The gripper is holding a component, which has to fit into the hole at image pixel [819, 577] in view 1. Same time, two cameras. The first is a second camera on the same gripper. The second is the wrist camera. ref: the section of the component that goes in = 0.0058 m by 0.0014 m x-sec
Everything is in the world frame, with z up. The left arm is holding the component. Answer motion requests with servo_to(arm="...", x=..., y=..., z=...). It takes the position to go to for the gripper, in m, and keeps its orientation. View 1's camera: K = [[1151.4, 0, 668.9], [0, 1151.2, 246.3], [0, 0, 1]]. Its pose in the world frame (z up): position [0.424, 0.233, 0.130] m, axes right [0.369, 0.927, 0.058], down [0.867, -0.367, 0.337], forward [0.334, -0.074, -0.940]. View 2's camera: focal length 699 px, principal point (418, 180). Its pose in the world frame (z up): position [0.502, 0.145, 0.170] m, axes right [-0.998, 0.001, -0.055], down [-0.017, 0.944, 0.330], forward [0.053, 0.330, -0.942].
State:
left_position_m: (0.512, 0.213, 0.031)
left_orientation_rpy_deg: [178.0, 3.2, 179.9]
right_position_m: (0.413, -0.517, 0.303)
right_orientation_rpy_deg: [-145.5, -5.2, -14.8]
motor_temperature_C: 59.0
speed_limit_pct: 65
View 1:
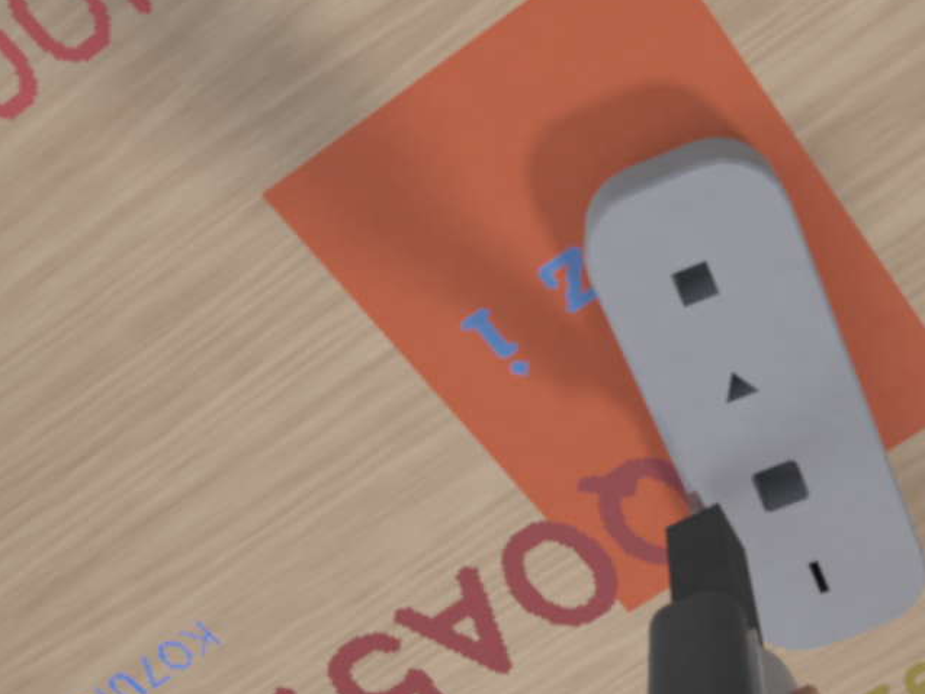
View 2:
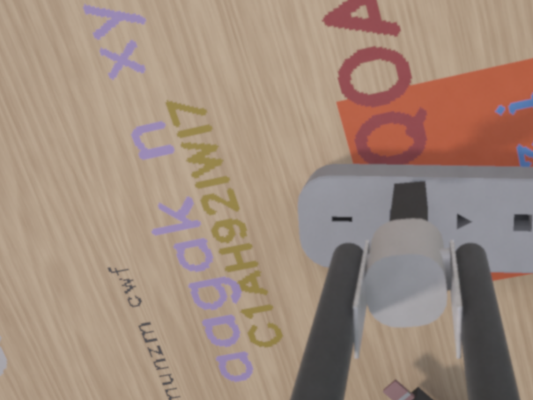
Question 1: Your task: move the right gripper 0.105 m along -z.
servo_to(arm="right", x=0.413, y=-0.517, z=0.198)

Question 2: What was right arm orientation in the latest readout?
[-145.5, -5.2, -14.8]

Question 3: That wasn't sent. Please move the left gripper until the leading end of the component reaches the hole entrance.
servo_to(arm="left", x=0.533, y=0.225, z=0.028)
